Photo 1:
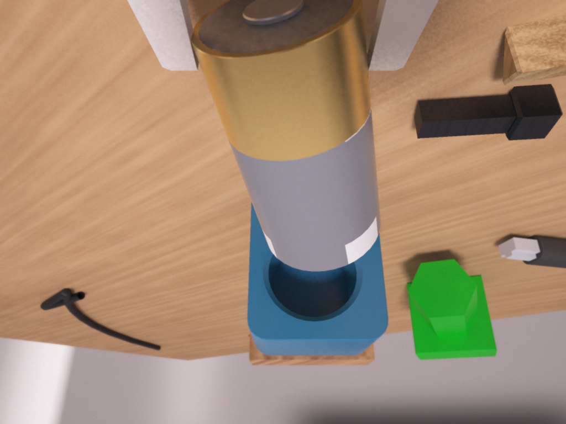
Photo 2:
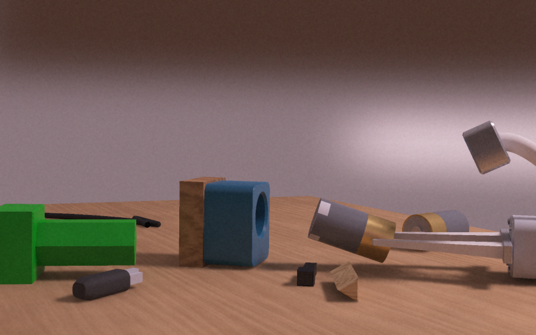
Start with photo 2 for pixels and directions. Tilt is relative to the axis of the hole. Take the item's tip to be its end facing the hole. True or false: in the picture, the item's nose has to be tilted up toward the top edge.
False

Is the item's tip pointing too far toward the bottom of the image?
No

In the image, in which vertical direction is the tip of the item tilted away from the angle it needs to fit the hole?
Up

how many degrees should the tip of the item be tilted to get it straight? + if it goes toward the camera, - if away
-14.9°

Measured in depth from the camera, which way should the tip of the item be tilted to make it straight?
Away from the camera

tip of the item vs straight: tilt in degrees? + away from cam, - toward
-14.9°
